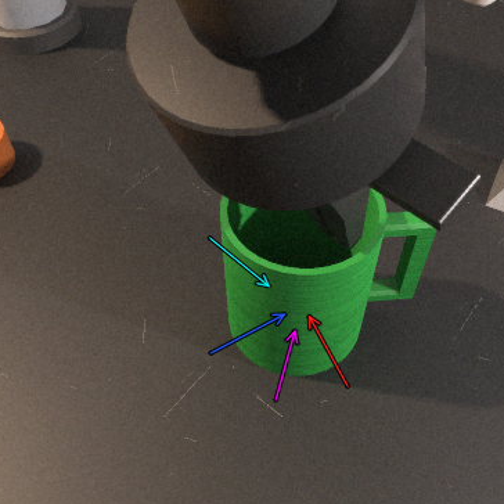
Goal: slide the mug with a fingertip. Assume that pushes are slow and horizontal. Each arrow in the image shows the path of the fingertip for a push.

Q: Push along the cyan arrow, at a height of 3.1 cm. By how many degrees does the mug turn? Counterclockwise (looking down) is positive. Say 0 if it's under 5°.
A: 25
